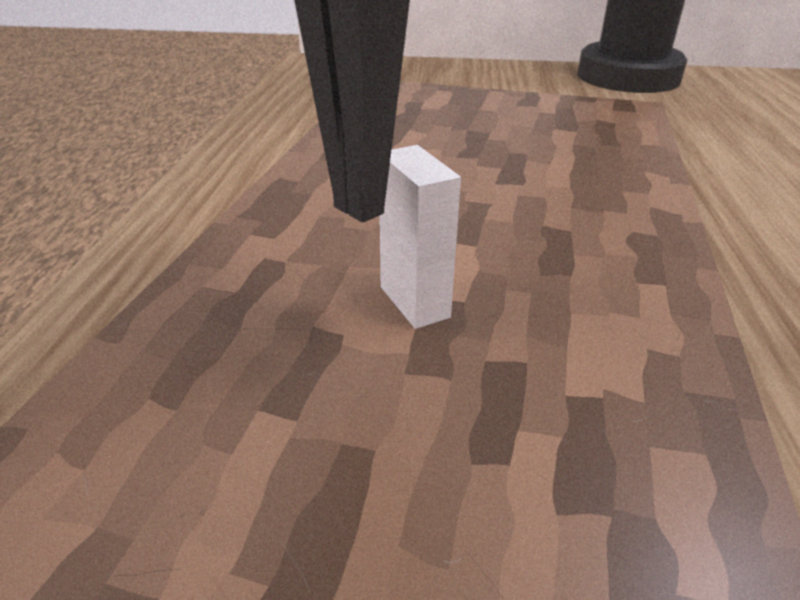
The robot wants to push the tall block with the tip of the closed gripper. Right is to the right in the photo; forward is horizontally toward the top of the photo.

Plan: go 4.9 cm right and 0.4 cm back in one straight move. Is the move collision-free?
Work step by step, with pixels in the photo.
Path of the gripper's tip: (358, 210) to (500, 216)
Height above the table: 5.5 cm to 5.5 cm
After 1.6 cm, a finger hits the tall block at (418, 186).
Answer: No
